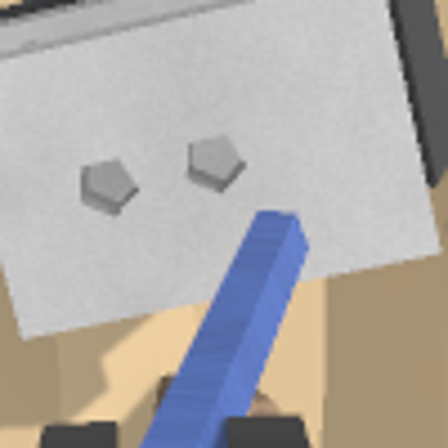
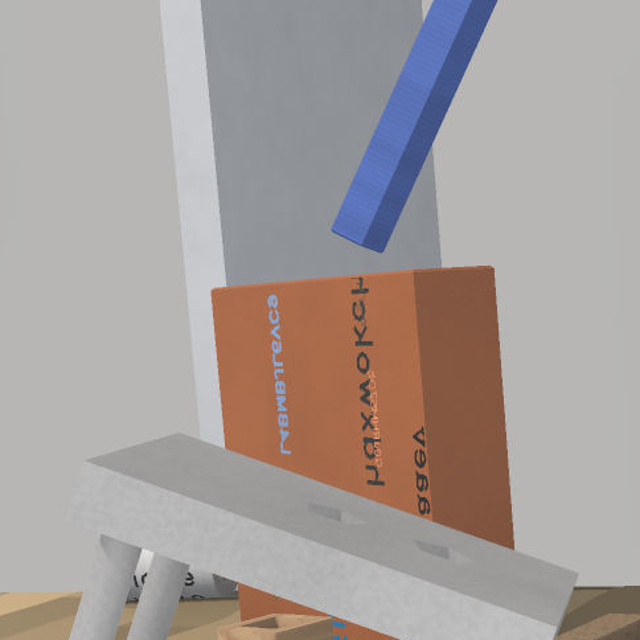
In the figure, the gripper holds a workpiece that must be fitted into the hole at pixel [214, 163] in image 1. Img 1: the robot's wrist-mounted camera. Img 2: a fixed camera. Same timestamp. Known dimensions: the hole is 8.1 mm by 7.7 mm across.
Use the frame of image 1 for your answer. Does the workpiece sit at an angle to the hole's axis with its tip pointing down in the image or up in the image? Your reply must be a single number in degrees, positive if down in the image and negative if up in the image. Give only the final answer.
-1
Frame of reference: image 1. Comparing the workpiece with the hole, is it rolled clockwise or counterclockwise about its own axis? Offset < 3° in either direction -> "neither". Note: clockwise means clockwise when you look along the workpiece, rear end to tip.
clockwise
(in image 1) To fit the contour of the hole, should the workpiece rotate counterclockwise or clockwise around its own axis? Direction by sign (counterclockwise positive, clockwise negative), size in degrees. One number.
11
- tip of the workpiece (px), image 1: (277,237)
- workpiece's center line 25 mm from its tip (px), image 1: (244,311)
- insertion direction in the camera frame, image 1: [0.11, -0.26, 0.96]
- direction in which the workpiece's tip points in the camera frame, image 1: [0.23, -0.27, 0.94]
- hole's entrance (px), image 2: (334,514)
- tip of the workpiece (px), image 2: (354,240)
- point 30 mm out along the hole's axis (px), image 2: (409,284)
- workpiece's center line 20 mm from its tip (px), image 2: (422,91)
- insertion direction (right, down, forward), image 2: [-0.33, 0.94, 0.14]
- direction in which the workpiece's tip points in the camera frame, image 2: [-0.43, 0.89, 0.15]
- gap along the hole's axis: 32.8 mm
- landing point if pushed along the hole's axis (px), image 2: (274,489)
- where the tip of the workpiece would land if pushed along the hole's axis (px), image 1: (280,164)
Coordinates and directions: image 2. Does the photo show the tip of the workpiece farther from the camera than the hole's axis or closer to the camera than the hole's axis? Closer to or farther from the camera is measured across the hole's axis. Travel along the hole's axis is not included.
farther
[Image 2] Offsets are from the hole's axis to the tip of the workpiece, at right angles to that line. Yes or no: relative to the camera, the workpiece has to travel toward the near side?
Yes
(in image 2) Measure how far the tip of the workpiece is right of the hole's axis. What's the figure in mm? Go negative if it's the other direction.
-8.0
